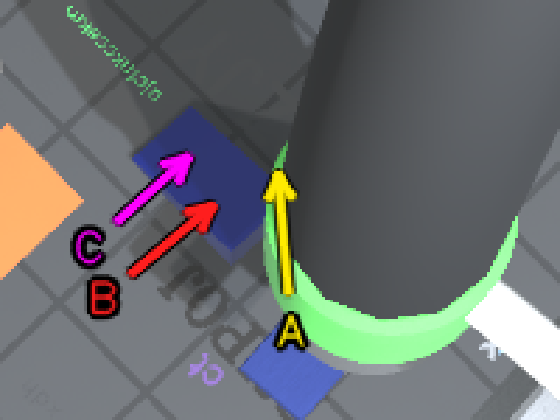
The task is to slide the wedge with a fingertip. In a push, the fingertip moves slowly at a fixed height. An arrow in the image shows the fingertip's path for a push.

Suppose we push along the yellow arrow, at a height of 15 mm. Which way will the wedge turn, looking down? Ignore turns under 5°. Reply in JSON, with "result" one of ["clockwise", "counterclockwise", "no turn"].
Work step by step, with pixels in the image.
The push goes from [288, 291] to [278, 174].
In the image, it goes mostly up.
The center of mass is at [223, 194].
The push's line passes right of the center of mass.
Pushing up, right of the center of mass, turns it counterclockwise.
Answer: {"result": "counterclockwise"}
